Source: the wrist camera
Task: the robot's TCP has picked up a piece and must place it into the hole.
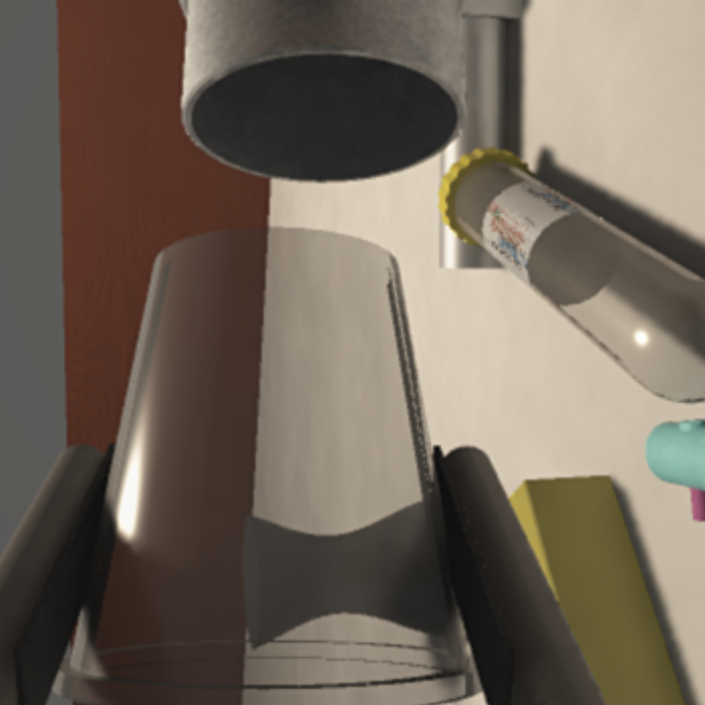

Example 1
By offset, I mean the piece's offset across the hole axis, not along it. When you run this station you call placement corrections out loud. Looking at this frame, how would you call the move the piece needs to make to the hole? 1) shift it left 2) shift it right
2
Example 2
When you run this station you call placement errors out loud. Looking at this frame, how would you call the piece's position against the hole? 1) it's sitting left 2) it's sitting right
1
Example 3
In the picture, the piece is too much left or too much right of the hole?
Too much left
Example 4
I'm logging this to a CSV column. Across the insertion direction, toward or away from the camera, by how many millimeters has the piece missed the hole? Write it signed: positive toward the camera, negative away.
1.1
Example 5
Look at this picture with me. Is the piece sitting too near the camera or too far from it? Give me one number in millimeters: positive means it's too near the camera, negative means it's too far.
+1.1 mm
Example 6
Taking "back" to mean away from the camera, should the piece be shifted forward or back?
back
